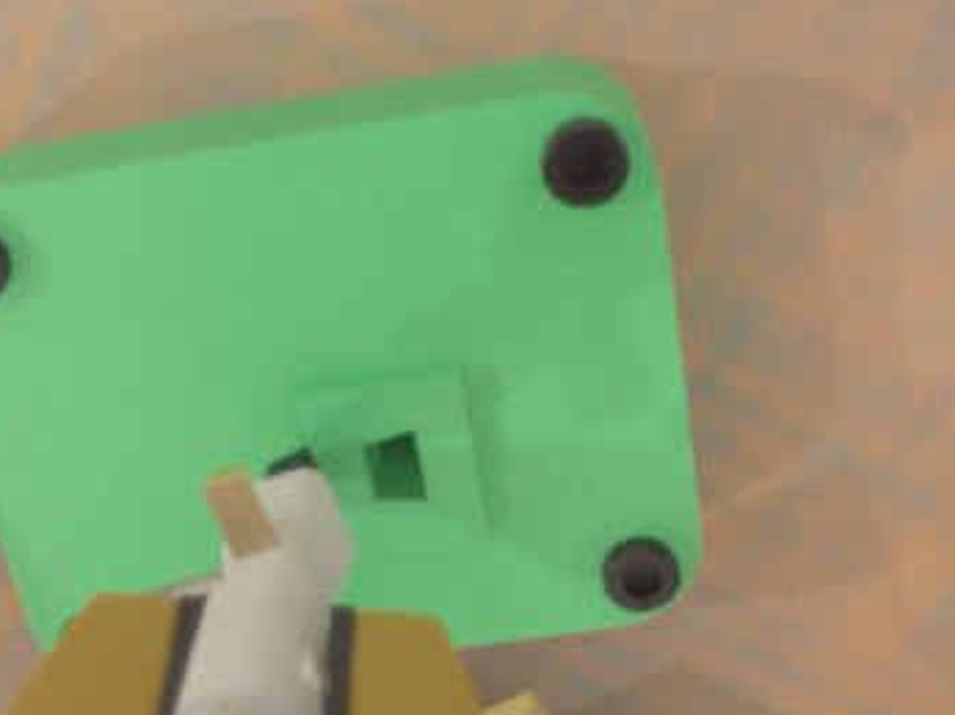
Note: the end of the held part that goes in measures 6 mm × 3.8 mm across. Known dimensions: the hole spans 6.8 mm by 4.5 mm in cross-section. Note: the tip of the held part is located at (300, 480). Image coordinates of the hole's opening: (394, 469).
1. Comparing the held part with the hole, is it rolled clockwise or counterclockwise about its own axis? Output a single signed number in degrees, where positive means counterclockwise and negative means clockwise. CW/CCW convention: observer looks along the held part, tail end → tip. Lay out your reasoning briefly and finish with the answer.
Across its tip, its midline runs from (278, 487) to (321, 473)
Matched to the hole, that would run from (277, 483) to (322, 476)
So it's rolled about 10° counterclockwise
Final answer: 10

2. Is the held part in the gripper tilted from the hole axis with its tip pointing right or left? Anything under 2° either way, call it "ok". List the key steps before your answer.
Tip at (300, 480)
30 mm back along its center line: (255, 690)
If it were straight, that would be at (251, 698)
The difference has a component of 3.1 px right
At about 15.5 px/mm, that's 3.1 / 15.5 = 0.2 mm
Its tail end leans asin(0.2 / 30) = 0° that way
Final answer: ok

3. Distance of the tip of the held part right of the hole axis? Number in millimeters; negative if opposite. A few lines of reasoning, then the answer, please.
Tip at (300, 480), hole at (394, 469)
Gap along the axis ≈ 1.7 mm
Pushed straight in, it lands at (302, 470)
Its miss has a component of 91.3 px left
Scale that way ≈ 12.09 px/mm
Offset = 91.3 / 12.09 = 7.6 mm
Final answer: -7.6

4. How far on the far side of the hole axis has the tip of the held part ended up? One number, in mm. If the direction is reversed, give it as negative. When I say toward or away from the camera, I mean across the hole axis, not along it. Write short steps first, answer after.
Tip at (300, 480), hole at (394, 469)
Gap along the axis ≈ 1.7 mm
Pushed straight in, it lands at (302, 470)
Its miss has a component of 15.7 px away from the camera
Scale that way ≈ 10.66 px/mm
Offset = 15.7 / 10.66 = 1.5 mm
Final answer: 1.5

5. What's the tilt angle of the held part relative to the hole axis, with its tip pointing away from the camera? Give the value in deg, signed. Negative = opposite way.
1

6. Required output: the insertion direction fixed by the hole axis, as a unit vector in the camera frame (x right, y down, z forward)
[0.04, -0.46, 0.89]

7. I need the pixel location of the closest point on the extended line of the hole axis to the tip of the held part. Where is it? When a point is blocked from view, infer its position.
(393, 479)
